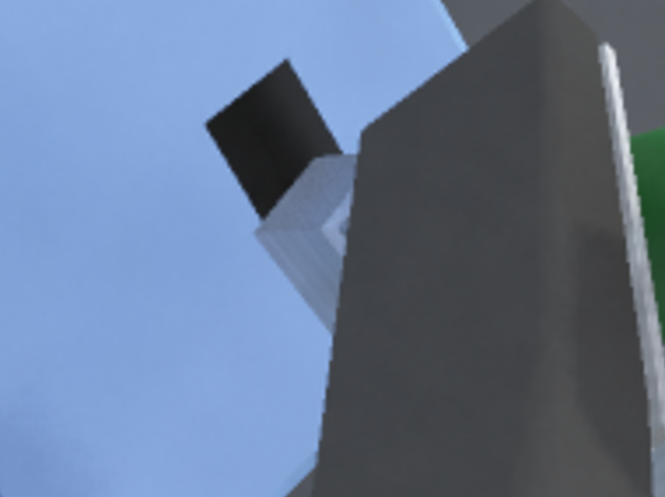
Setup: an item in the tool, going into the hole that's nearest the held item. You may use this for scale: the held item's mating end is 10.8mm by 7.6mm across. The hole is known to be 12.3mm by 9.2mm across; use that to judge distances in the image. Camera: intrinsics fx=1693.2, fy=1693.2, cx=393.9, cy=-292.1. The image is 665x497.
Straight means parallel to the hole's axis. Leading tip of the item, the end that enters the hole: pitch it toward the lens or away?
Away
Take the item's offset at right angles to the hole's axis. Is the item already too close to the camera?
Yes
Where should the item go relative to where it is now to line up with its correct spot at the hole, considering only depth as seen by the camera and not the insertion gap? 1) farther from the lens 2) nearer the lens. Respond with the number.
1
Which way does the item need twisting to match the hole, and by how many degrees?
Clockwise, 7°
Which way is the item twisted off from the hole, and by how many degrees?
Counterclockwise, 7°
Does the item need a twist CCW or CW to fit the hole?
It needs a 7° twist CW.
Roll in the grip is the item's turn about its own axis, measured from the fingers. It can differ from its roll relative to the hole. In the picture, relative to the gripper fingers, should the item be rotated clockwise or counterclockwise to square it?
It should be rotated counterclockwise.
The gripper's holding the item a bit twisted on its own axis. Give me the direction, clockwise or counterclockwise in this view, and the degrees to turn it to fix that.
Counterclockwise, 12°
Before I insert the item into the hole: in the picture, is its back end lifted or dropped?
Lifted
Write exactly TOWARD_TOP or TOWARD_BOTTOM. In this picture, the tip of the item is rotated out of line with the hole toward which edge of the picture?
TOWARD_BOTTOM
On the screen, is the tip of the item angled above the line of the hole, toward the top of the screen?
No
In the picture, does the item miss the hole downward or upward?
It misses downward in the picture.
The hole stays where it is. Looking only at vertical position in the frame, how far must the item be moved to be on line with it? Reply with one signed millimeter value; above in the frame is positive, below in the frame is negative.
+7 mm
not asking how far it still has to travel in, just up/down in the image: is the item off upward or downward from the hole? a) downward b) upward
a
